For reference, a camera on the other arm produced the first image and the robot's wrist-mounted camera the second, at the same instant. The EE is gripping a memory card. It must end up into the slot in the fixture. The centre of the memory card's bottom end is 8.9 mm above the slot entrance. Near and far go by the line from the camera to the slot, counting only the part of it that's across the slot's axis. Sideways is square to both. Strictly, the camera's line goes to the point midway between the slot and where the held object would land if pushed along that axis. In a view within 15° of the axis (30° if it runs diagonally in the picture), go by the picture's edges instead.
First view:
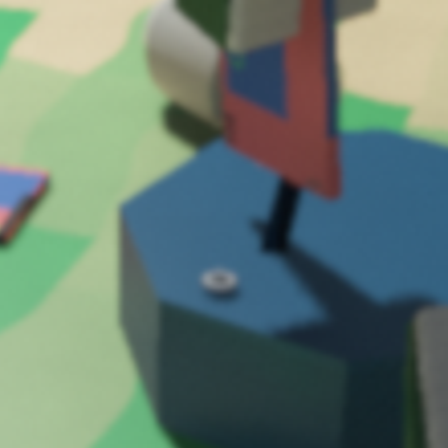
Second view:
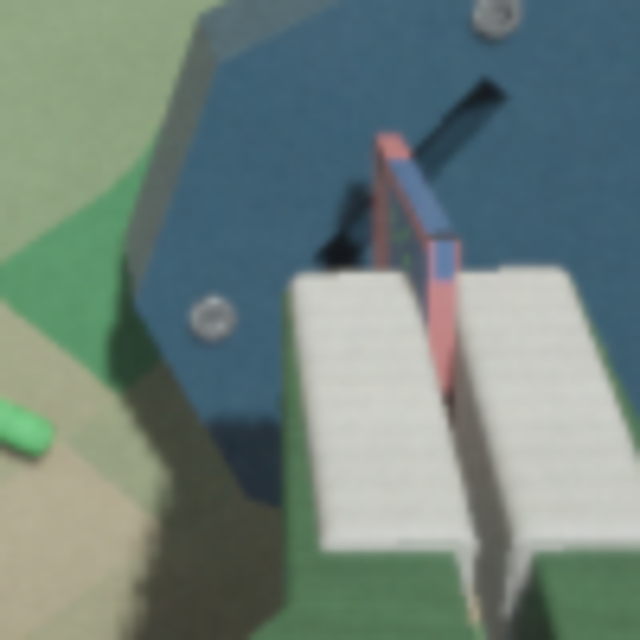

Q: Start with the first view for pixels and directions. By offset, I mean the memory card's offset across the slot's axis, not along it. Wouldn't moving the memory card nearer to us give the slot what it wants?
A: No

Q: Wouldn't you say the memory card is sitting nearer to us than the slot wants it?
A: Yes

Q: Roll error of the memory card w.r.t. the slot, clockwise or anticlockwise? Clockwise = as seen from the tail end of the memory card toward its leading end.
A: Anticlockwise

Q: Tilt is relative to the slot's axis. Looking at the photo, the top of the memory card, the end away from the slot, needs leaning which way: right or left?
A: right

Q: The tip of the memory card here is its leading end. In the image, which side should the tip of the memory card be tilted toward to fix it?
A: Left
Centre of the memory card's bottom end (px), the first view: (281, 171)
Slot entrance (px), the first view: (283, 211)
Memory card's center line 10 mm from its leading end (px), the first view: (277, 101)
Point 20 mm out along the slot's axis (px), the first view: (291, 77)
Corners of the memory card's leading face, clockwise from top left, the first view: (224, 146), (237, 142), (342, 197), (329, 202)
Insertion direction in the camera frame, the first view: [-0.04, 0.86, 0.51]
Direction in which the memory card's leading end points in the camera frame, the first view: [0.06, 0.87, 0.49]
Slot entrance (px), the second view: (407, 181)
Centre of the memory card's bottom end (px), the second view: (385, 256)
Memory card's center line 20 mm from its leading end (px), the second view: (417, 330)
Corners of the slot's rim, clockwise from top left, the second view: (484, 74), (511, 97), (334, 283), (307, 262)
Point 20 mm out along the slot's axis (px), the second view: (456, 257)
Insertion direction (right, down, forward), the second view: [-0.05, -0.39, 0.92]
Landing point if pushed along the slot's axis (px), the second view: (367, 223)
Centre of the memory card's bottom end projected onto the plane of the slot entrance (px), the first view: (277, 230)

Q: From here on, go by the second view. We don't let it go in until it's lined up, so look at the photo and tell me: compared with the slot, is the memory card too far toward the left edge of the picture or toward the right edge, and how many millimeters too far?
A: Toward the left edge, 5.5 mm

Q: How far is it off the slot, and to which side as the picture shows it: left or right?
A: 5.5 mm to the left

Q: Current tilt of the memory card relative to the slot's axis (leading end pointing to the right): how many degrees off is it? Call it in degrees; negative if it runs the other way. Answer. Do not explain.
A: 2
